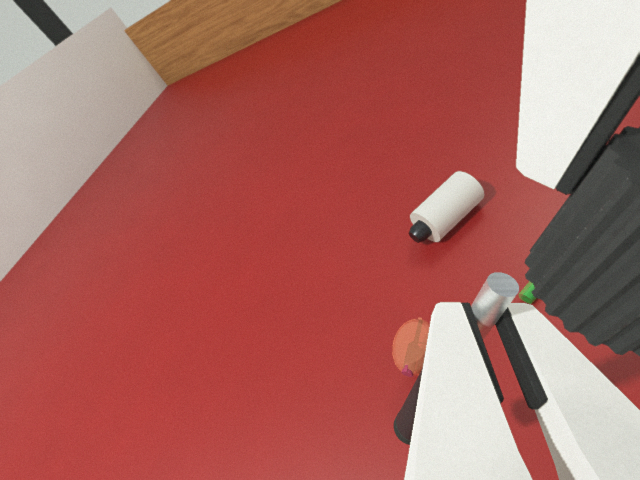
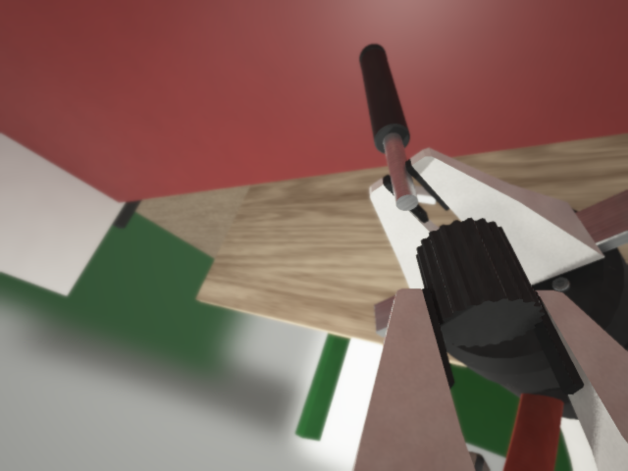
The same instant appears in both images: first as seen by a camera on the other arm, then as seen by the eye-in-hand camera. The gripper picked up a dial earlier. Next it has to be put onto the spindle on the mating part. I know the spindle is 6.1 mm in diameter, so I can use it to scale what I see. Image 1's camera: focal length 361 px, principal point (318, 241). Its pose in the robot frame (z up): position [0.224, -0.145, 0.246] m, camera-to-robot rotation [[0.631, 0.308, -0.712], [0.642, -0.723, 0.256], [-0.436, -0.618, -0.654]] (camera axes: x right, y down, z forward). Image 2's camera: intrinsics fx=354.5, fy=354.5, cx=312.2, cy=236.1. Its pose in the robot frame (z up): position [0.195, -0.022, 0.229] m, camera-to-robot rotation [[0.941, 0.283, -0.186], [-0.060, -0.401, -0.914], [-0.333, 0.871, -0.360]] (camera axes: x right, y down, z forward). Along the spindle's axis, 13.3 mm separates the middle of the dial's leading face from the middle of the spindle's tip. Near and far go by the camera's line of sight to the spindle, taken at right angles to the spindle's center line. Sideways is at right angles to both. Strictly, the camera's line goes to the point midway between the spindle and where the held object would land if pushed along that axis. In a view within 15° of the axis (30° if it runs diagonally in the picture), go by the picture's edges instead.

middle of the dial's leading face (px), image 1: (599, 288)
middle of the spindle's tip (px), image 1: (503, 284)
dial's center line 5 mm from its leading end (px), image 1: (620, 269)
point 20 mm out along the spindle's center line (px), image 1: (551, 210)
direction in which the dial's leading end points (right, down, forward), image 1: [-0.03, 0.66, 0.75]
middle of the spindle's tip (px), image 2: (407, 202)
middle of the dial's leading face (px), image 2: (459, 247)
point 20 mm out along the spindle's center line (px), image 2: (420, 260)
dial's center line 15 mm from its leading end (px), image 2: (478, 298)
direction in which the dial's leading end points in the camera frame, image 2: [-0.01, -0.75, 0.66]
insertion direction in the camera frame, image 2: [0.01, -0.75, 0.66]
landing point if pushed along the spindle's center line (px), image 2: (446, 211)
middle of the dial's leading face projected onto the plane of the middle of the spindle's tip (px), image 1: (556, 331)

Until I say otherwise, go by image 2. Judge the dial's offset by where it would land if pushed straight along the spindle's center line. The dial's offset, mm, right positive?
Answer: 9.4 mm

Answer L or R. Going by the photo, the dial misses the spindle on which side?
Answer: R

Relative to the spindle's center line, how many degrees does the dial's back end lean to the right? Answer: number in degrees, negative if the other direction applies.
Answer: 1

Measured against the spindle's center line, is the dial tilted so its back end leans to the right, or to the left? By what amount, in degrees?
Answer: 1° right

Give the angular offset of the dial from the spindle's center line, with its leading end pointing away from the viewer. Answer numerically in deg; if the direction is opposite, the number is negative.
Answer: -1

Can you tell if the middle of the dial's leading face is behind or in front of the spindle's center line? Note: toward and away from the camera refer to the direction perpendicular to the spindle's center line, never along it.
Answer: behind

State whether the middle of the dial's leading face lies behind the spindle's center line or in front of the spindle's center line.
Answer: behind
